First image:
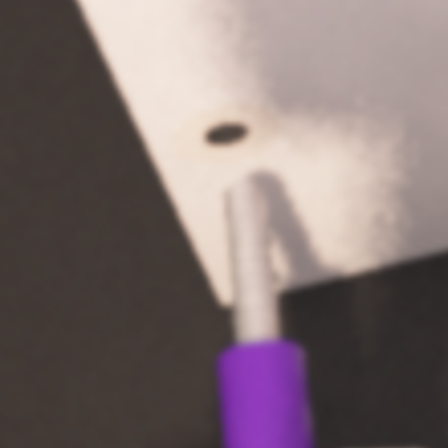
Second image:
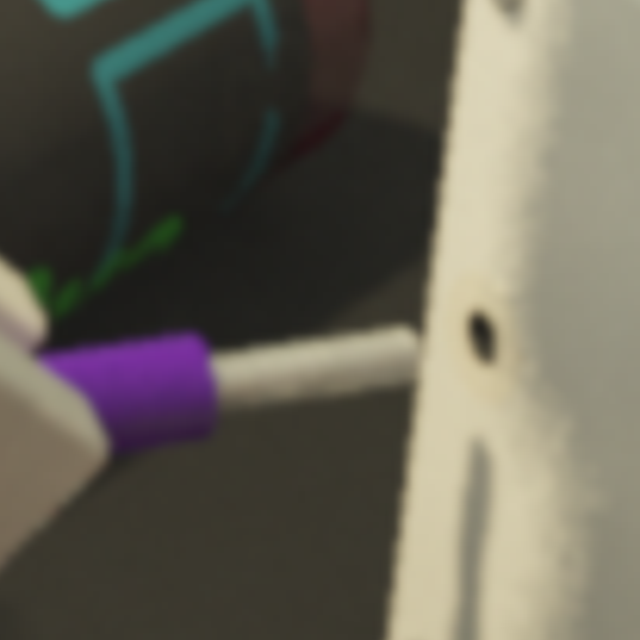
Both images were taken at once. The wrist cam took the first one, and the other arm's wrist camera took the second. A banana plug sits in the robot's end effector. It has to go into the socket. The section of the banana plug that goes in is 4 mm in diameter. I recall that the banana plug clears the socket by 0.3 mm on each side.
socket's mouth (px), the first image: [226, 134]
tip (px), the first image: [243, 187]
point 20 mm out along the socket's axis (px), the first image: [263, 313]
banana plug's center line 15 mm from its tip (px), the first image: [257, 328]
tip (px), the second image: [414, 354]
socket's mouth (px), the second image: [482, 337]
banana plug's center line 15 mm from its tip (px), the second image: [234, 382]
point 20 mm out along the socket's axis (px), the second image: [255, 386]
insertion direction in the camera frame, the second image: [0.88, -0.21, 0.42]
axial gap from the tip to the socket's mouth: 0.0065 m
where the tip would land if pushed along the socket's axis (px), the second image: [486, 338]
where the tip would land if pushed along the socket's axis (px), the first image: [231, 132]
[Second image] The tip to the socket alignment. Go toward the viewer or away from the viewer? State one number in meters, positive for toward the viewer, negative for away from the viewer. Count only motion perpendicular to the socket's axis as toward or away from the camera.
-0.0006
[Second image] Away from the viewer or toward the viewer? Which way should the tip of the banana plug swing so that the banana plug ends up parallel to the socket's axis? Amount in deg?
4° away
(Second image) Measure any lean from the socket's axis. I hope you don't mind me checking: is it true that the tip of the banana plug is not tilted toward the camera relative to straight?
No
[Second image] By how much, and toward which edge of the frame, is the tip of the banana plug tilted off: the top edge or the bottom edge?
3° toward the bottom edge
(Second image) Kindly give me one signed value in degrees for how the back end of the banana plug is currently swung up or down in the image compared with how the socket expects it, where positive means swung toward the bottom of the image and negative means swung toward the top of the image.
-3°
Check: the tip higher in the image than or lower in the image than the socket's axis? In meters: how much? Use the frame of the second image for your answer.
0.0002 m lower
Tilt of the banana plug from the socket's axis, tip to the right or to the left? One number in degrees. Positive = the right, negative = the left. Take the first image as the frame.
+5
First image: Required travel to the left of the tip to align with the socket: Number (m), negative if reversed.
+0.0006
